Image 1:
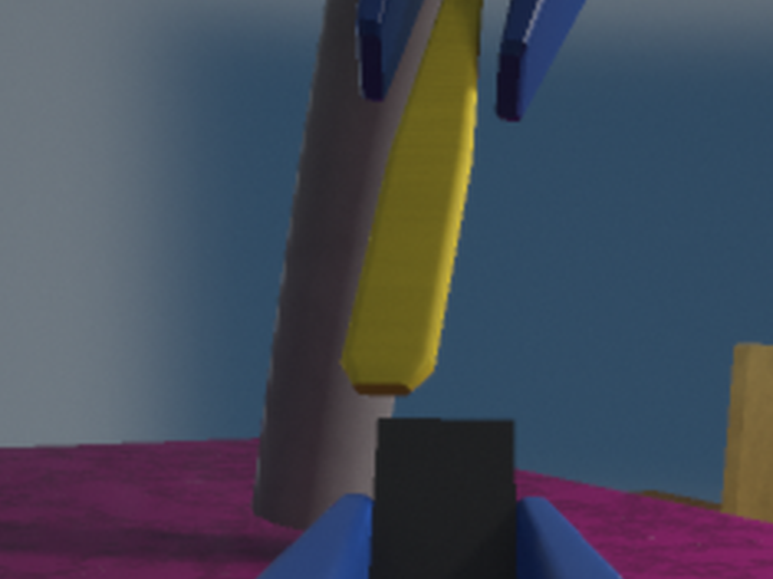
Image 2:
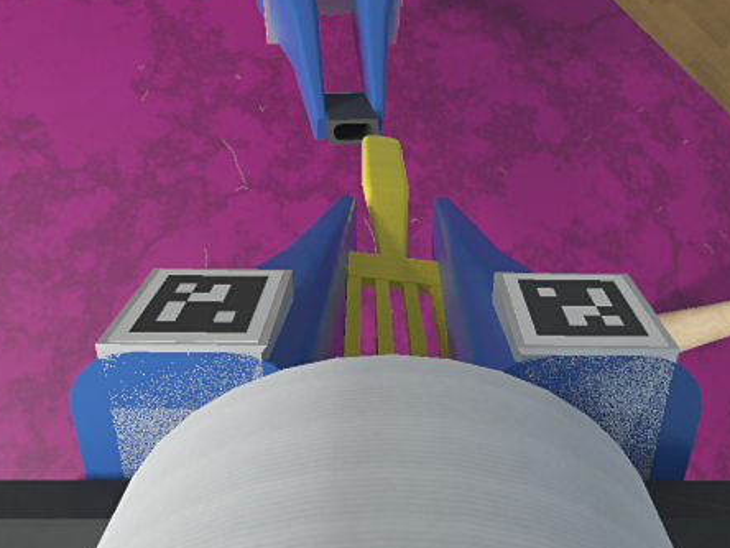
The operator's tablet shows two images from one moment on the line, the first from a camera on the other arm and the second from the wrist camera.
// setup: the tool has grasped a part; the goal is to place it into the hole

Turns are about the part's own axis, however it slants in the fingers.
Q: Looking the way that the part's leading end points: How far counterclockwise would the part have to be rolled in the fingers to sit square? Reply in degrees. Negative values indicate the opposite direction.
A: 8

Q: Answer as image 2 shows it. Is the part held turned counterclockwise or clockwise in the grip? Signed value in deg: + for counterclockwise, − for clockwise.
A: -8

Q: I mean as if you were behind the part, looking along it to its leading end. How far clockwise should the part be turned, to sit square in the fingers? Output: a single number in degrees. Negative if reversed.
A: -8
